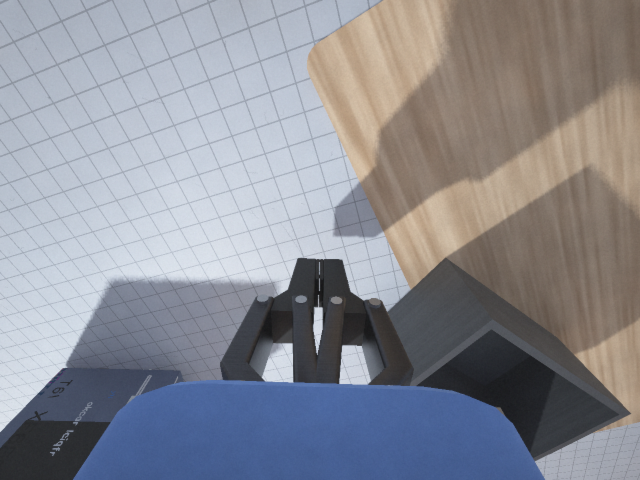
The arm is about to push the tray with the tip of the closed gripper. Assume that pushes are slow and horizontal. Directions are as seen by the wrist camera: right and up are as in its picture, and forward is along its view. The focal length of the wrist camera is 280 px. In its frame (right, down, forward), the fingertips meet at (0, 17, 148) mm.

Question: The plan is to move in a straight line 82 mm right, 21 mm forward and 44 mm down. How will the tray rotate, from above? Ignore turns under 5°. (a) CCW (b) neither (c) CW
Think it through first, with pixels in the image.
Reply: The push goes from (319, 272) to (455, 341).
In the image, it goes mostly right.
The center of mass is at (482, 356).
The push's line passes through the center of mass.
Pushing right, through the center of mass, slides it with almost no turn.
Answer: b

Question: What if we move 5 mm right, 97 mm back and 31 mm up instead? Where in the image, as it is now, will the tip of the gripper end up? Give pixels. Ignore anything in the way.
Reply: (347, 167)

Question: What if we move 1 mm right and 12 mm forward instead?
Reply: (321, 270)
